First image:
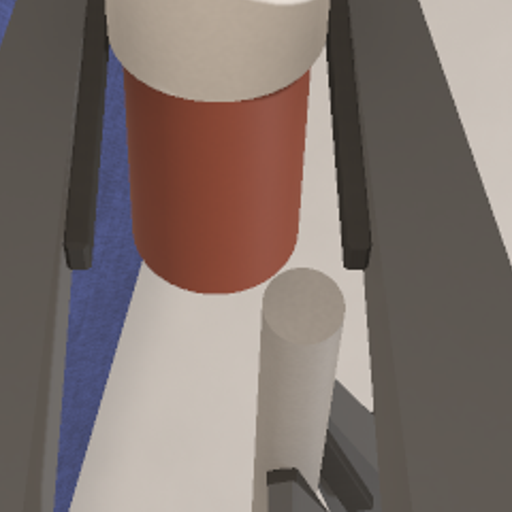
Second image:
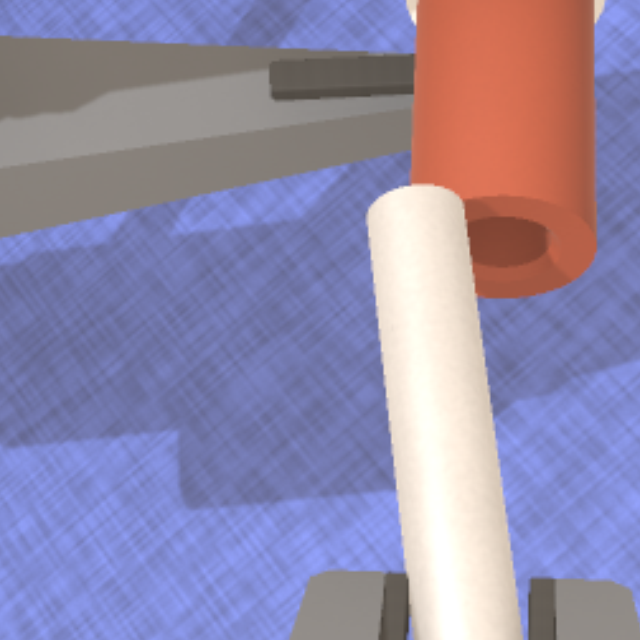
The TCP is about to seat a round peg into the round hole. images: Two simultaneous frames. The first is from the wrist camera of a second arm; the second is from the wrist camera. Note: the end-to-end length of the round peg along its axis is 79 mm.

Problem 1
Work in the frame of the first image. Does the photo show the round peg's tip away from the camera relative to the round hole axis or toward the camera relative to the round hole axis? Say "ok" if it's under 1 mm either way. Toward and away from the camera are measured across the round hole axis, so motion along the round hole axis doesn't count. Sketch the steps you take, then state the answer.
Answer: The first image: tip at (303, 305), round hole at (215, 224)
The second image: tip at (415, 213), round hole at (502, 250)
Let g be the gap along the axis, d the offset away from the first image's camera, and s the offset to the right in the first image
s ≈ 11.8 mm
In the first image it looks 9.9 mm out along the axis: 0.62 g - 0.78 d + 0.05 s = 9.9
In the second image it looks -3.8 mm out along the axis: 0.85 g + 0.01 d - 0.53 s = -3.8
Solving: g = 3.0 mm, d = -9.6 mm
Answer: Toward
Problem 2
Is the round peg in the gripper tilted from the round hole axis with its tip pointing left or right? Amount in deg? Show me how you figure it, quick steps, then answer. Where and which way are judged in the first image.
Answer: Tip at (303, 305)
50 mm back along its center line: (288, 456)
If it were straight, that would be at (287, 501)
The difference has a component of 0.2 px right
At about 6.54 px/mm, that's 0.2 / 6.54 = 0.0 mm
Its rear end leans asin(0.0 / 50) = 0° that way
Answer: 0°
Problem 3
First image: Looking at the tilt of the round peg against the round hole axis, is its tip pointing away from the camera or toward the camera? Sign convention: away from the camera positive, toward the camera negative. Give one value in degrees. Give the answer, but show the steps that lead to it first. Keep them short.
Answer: Tip at (303, 305)
50 mm back along its center line: (288, 456)
If it were straight, that would be at (287, 501)
The difference has a component of 43.2 px away from the camera
At about 6.28 px/mm, that's 43.2 / 6.28 = 6.9 mm
Its rear end leans asin(6.9 / 50) = 8° that way, so its tip points toward the camera
Answer: -8
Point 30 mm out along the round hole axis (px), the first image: (214, 354)
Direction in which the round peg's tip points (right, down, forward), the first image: [0.00, -0.69, -0.72]
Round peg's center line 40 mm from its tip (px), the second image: (458, 563)
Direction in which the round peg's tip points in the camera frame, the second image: [-0.11, -0.93, 0.34]
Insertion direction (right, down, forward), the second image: [0.03, -0.94, 0.34]
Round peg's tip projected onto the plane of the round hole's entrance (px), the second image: (416, 189)
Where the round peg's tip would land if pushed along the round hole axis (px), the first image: (304, 291)
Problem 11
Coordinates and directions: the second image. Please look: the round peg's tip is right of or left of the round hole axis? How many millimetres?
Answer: Left, 9.7 mm
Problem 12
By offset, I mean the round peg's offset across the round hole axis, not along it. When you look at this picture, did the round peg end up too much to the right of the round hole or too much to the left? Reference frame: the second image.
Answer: left
